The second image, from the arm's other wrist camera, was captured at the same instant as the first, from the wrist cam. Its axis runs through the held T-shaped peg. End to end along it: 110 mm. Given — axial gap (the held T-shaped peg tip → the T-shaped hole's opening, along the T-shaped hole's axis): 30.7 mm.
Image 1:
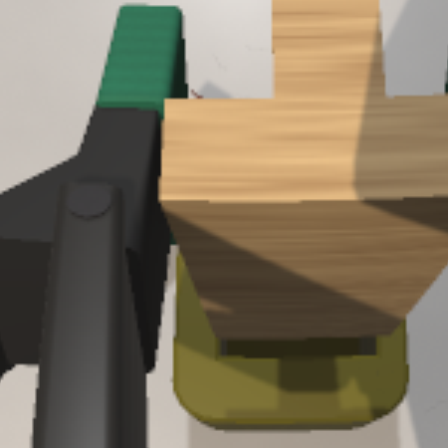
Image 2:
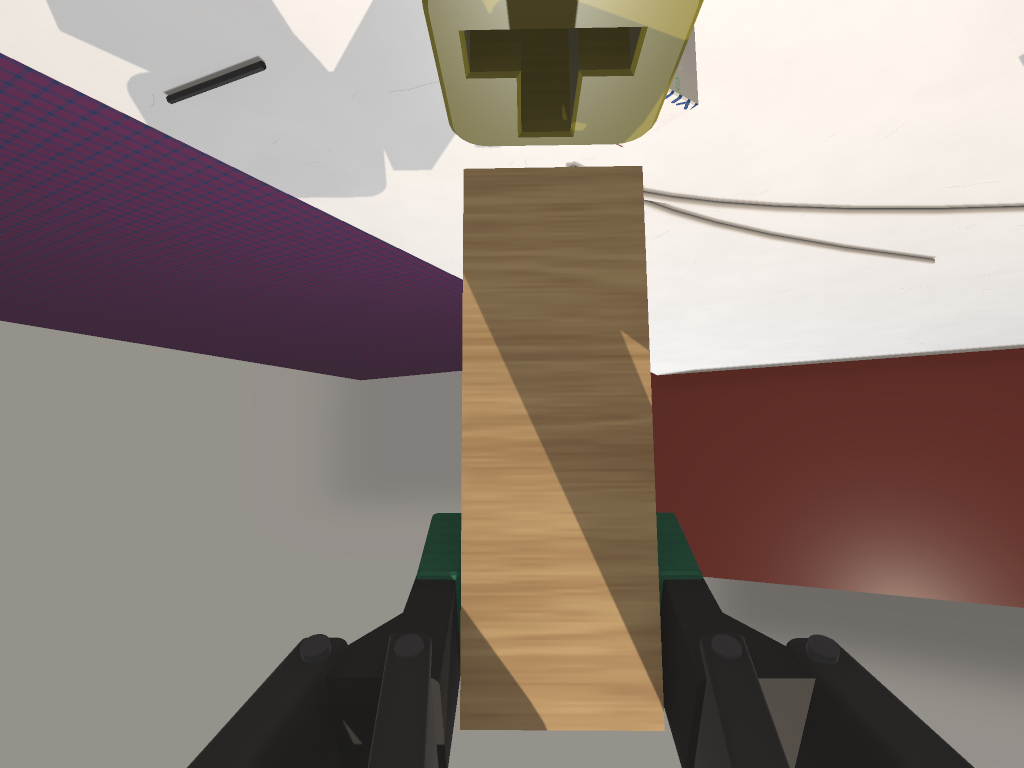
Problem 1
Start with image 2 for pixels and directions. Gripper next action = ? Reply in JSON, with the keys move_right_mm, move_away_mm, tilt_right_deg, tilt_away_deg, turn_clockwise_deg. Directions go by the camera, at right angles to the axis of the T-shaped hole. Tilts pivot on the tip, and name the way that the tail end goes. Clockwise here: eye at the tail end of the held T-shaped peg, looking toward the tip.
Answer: {"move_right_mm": 0.4, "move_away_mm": 0.0, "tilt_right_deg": 0, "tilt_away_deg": 0, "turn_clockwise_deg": 0}
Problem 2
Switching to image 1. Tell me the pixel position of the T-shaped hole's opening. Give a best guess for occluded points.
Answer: [297, 283]
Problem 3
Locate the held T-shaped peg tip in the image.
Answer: [302, 257]
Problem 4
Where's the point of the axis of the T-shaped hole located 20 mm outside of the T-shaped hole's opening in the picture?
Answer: [299, 267]
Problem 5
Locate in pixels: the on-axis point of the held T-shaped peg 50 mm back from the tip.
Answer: [310, 194]
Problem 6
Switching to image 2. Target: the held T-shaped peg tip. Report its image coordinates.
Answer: [548, 207]
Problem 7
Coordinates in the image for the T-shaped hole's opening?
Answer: [548, 90]
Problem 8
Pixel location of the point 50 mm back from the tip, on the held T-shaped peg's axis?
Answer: [551, 413]
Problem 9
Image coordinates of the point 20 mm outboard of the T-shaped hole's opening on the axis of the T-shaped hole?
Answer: [549, 165]
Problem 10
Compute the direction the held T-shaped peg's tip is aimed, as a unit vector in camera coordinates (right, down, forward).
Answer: [-0.01, -0.99, 0.13]
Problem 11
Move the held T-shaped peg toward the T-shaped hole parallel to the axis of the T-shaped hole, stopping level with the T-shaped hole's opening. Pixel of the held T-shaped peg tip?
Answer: [547, 90]
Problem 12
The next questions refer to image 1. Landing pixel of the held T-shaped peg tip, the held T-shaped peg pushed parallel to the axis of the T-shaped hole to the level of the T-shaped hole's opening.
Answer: [298, 283]
